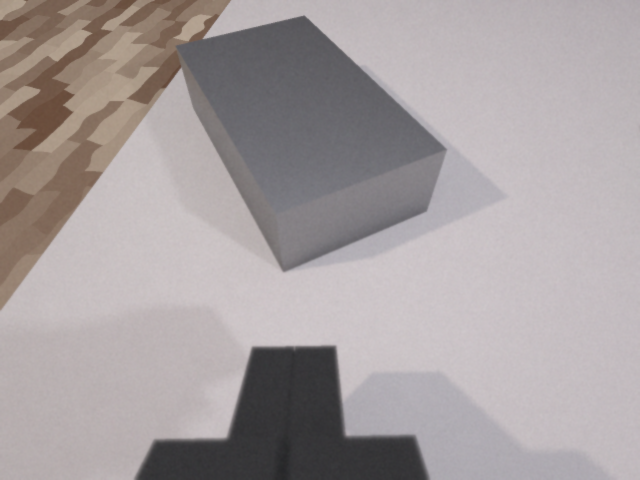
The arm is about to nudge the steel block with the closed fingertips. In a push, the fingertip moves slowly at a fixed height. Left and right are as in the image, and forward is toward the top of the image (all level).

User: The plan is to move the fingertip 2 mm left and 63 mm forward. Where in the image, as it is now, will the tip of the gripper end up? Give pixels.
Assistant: (295, 183)

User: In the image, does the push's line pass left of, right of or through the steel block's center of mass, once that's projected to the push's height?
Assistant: Through it

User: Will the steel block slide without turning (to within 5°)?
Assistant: Yes.

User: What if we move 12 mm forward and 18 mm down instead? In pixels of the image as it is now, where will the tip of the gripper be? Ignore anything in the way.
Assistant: (299, 354)

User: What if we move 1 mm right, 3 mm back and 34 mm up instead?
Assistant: (290, 322)

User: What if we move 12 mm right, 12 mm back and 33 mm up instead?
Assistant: (362, 380)
